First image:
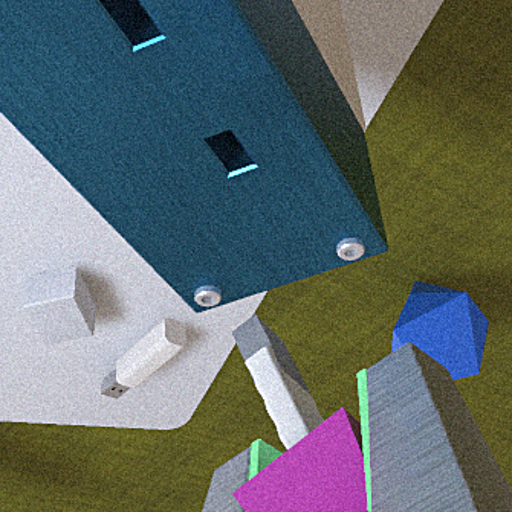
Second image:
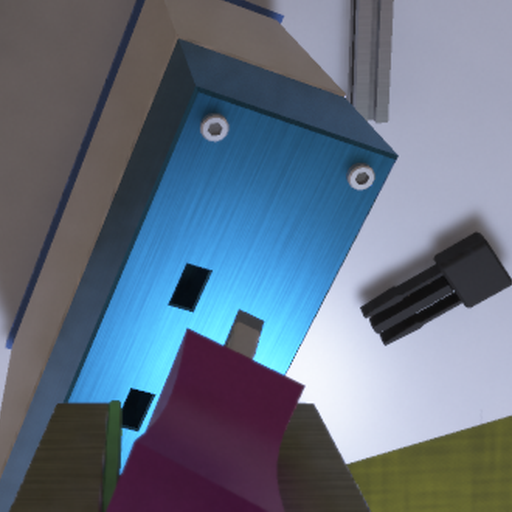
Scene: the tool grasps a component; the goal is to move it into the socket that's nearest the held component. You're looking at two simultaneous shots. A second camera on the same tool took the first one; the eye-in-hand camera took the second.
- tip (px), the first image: [257, 335]
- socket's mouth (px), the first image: [229, 153]
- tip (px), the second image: [241, 337]
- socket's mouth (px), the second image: [190, 288]
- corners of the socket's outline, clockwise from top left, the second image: [187, 265], [210, 271], [192, 310], [170, 304]
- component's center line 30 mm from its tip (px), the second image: [197, 480]
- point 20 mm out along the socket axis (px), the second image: [204, 363]
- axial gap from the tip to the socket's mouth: 25.3 mm
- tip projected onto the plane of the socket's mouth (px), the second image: [216, 244]
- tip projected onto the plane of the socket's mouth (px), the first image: [251, 193]
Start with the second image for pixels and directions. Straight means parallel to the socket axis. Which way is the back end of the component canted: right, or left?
It's canted left.
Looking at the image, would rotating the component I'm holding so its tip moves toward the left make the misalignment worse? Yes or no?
No
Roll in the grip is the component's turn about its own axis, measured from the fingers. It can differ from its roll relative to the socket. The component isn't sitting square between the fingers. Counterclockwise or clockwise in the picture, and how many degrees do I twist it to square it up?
Counterclockwise, 20°
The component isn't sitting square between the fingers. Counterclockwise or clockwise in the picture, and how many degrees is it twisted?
Clockwise, 20°
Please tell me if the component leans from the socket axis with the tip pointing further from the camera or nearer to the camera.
further
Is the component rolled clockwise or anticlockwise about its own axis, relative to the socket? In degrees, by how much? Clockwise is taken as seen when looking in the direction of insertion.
anticlockwise, 2°
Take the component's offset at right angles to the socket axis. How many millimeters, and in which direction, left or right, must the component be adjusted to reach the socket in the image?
6.4 mm, left
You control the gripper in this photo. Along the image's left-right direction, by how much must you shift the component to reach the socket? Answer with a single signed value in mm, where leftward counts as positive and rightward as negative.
+6.4 mm
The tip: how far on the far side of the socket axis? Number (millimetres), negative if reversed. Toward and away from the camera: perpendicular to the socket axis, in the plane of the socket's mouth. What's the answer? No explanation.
-7.7
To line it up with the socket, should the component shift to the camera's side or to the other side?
the other side
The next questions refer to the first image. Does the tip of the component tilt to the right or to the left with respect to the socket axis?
left
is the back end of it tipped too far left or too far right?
right
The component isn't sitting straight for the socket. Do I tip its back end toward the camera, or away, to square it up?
Away
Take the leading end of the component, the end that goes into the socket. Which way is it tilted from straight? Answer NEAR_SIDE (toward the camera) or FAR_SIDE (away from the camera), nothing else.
FAR_SIDE
